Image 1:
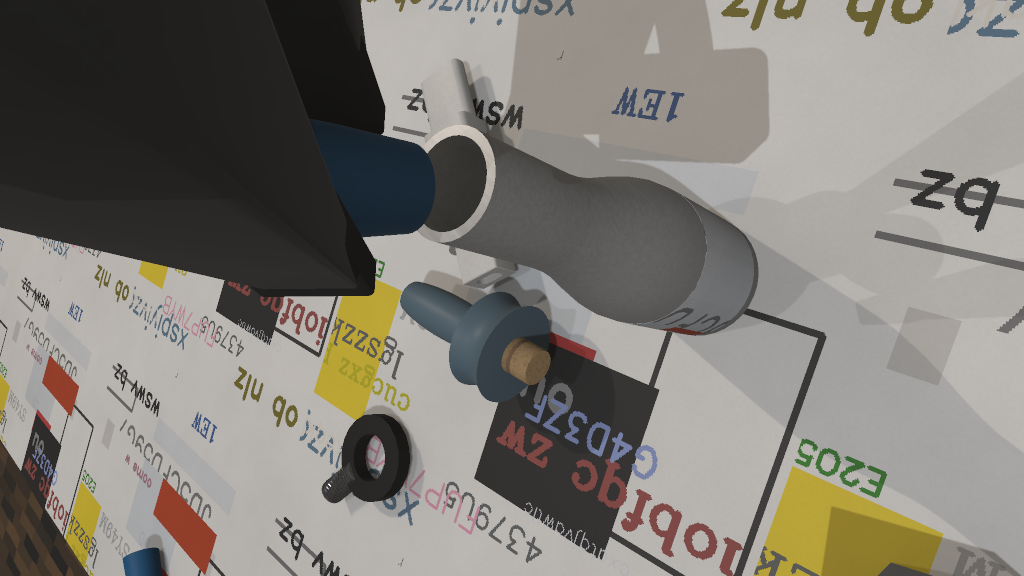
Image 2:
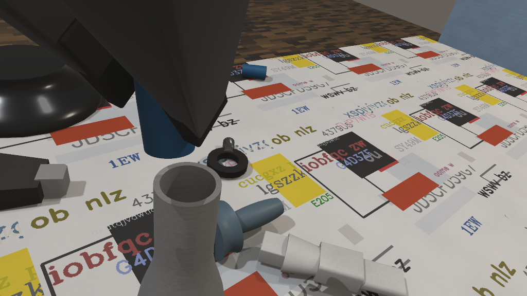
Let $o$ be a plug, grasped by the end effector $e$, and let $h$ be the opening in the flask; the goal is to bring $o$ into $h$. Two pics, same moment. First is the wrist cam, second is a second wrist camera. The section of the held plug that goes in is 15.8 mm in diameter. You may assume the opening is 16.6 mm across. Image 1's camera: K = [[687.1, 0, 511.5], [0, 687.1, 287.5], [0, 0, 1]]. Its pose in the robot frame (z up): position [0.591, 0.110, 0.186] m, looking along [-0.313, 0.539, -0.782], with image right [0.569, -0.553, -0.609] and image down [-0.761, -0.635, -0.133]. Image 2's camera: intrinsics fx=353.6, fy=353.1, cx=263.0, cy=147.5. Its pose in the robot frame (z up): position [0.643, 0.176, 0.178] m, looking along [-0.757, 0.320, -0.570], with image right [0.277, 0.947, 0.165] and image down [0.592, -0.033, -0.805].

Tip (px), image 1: (406, 188)
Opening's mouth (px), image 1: (448, 183)
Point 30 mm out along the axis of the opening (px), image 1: (295, 126)
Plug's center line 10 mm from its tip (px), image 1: (348, 183)
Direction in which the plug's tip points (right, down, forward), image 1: [0.69, -0.04, 0.72]
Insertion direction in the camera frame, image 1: [0.61, 0.13, 0.78]
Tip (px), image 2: (169, 147)
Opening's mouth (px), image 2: (188, 182)
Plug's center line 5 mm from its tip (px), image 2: (169, 131)
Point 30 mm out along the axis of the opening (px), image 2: (193, 93)
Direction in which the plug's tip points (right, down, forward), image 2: [-0.08, 0.91, 0.42]
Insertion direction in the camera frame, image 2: [-0.16, 0.81, 0.57]
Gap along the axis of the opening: 12.5 mm
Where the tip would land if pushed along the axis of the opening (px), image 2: (169, 181)
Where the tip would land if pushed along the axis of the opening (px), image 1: (461, 207)
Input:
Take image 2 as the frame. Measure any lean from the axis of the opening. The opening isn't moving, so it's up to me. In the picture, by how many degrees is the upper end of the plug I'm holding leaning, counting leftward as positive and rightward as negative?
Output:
3°
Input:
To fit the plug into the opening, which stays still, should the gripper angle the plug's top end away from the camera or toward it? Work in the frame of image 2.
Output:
Angle the top end 11 degrees toward the camera.
